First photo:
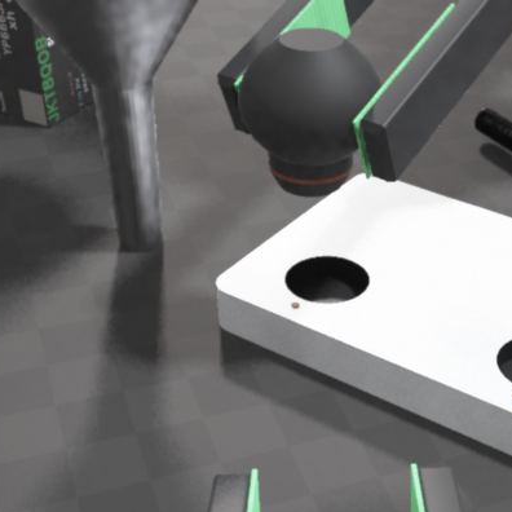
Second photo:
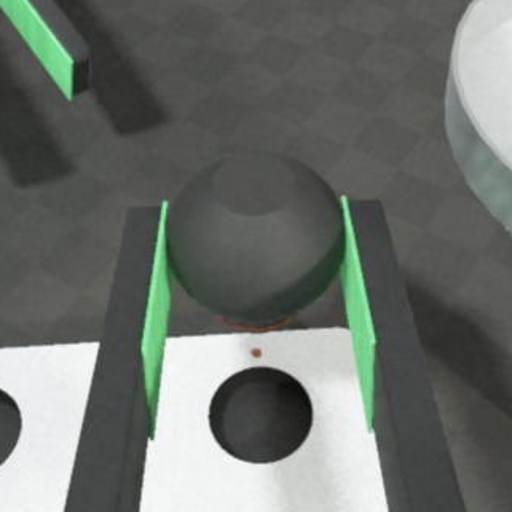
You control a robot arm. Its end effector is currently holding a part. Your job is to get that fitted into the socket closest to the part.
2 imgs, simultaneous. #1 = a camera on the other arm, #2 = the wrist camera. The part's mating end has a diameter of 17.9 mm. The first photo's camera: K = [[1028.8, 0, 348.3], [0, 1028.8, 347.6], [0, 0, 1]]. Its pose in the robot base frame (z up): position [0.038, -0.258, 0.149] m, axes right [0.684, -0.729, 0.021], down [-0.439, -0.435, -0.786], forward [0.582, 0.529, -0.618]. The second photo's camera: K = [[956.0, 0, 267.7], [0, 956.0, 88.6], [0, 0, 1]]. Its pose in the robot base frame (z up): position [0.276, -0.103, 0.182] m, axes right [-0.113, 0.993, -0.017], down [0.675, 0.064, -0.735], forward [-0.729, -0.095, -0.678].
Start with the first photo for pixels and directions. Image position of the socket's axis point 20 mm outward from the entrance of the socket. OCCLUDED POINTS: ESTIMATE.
(328, 205)
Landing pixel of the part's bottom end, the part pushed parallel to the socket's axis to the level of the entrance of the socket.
(311, 290)
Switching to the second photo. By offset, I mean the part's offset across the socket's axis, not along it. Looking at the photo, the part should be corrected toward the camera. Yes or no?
Yes
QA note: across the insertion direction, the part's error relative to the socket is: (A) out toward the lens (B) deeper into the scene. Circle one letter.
B
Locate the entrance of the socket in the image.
(260, 413)
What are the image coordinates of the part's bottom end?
(257, 299)
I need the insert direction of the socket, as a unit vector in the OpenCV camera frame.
[0.02, 0.74, 0.68]
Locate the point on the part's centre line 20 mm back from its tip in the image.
(255, 229)
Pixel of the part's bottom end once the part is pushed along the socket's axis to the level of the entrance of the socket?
(261, 384)
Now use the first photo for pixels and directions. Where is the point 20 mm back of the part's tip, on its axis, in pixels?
(311, 93)
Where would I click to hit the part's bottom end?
(310, 181)
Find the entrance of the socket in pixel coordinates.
(327, 279)
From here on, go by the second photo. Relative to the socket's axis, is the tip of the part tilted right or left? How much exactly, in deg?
0.4 deg left
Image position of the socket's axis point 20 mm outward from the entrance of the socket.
(258, 356)
